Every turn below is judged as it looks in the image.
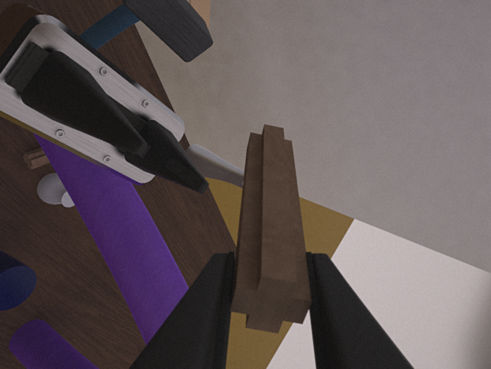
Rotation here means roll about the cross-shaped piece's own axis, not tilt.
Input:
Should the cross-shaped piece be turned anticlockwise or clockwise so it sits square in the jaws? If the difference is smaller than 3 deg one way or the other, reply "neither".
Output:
anticlockwise
